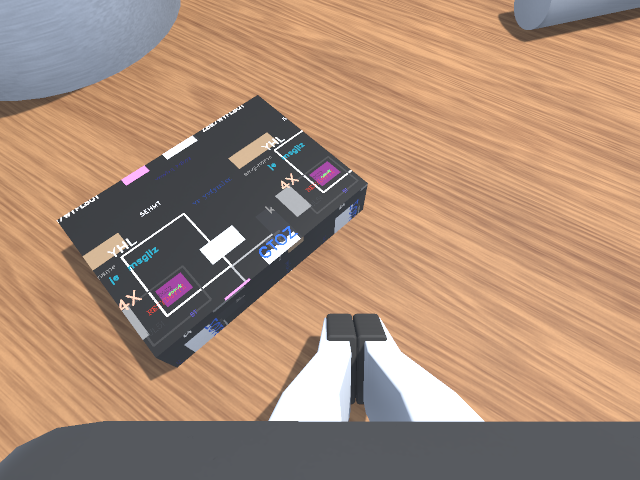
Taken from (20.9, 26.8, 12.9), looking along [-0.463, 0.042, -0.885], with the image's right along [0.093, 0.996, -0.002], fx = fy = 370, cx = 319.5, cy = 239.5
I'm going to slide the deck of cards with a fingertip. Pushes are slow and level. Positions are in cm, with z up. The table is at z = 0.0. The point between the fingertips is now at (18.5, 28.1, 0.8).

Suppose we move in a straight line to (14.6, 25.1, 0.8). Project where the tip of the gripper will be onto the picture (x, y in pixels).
(256, 244)

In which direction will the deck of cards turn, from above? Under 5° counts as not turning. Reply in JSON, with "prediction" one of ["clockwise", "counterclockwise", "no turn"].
{"prediction": "no turn"}

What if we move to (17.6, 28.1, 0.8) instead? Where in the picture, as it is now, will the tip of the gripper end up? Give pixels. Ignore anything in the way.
(348, 317)
